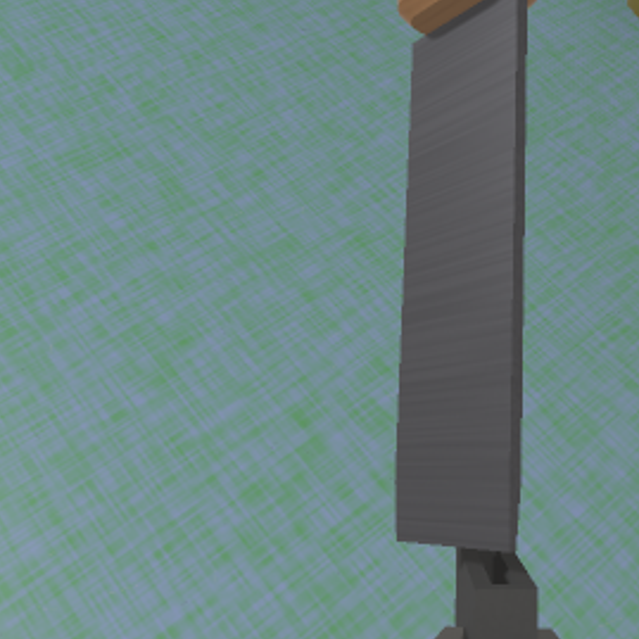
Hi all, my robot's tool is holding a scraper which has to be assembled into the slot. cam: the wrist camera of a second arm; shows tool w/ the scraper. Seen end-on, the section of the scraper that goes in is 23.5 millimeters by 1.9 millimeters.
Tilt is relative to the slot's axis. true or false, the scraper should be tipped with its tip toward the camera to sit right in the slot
false
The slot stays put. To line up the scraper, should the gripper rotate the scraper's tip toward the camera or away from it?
Rotate the tip 7.9° away from the camera.
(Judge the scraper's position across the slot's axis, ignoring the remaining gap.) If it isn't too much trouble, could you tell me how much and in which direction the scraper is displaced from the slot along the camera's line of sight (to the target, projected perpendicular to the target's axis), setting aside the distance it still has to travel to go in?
4 mm toward the camera
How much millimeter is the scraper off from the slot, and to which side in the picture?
5 mm to the left
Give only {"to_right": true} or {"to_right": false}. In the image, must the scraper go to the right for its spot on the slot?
{"to_right": true}
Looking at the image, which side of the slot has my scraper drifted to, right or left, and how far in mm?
Left, 5 mm
